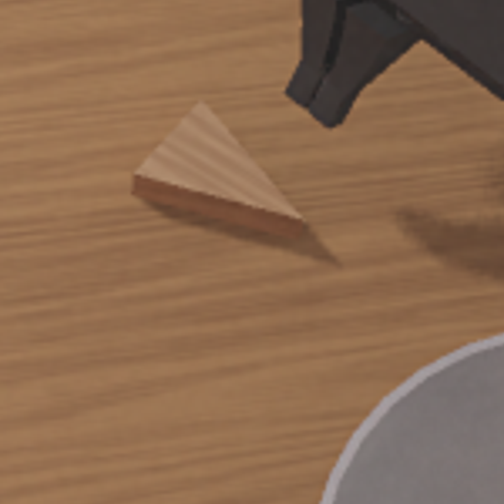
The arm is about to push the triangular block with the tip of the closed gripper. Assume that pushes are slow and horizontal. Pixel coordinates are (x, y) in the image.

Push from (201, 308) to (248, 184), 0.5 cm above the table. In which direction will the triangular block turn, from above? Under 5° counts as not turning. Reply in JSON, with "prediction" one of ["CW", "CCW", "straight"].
{"prediction": "CCW"}

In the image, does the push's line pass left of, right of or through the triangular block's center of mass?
Right of it

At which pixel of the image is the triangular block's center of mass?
(210, 174)
